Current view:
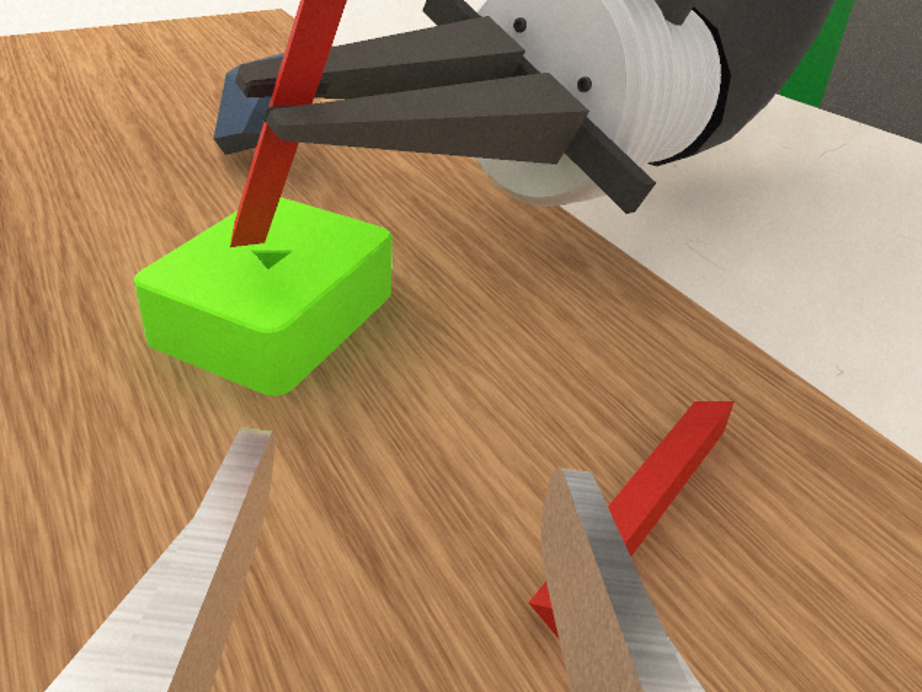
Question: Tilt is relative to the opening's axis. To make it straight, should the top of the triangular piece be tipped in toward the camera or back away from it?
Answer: It should be tipped 13.5 degrees back away from the camera.
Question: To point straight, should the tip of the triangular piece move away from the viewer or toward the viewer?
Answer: toward
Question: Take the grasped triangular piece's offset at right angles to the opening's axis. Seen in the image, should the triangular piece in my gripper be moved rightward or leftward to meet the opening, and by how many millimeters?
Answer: Rightward, 8 mm
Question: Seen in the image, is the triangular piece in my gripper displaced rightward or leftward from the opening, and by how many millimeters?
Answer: Leftward, 8 mm
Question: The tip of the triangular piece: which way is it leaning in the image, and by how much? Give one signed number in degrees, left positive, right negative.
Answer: 17.5°
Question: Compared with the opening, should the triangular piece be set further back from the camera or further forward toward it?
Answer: Further back
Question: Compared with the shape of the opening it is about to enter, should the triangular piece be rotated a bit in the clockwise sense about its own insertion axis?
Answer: No
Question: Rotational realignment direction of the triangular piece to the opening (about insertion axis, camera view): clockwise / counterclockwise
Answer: counterclockwise
